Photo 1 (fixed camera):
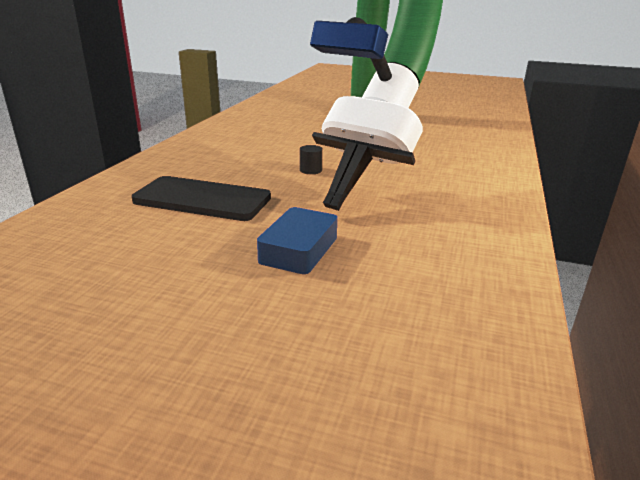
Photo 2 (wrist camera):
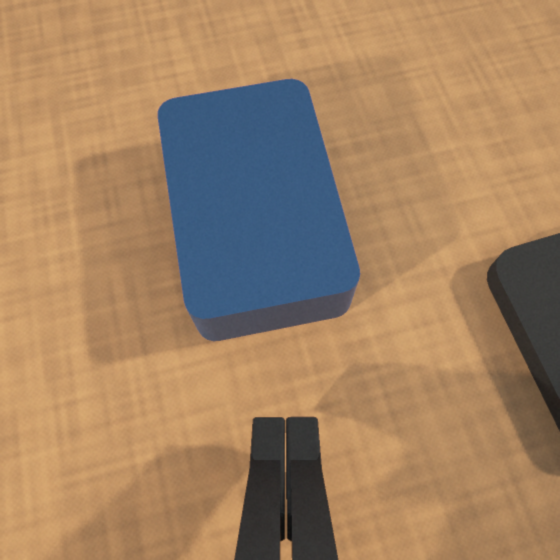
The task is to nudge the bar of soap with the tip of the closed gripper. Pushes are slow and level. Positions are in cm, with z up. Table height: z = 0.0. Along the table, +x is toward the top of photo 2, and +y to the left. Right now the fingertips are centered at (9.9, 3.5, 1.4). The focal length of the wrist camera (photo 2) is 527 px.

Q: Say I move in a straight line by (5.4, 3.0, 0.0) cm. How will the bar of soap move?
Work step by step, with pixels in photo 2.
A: The push goes from (285, 429) to (187, 247).
In photo 2, it goes mostly up.
The center of mass is at (253, 206). Projected to the push's height, it's at (253, 201).
The push's line passes left of the center of mass.
Pushing up, left of the center of mass, turns it clockwise.
Answer: It slides, and turns clockwise by about 25° (seen from above).
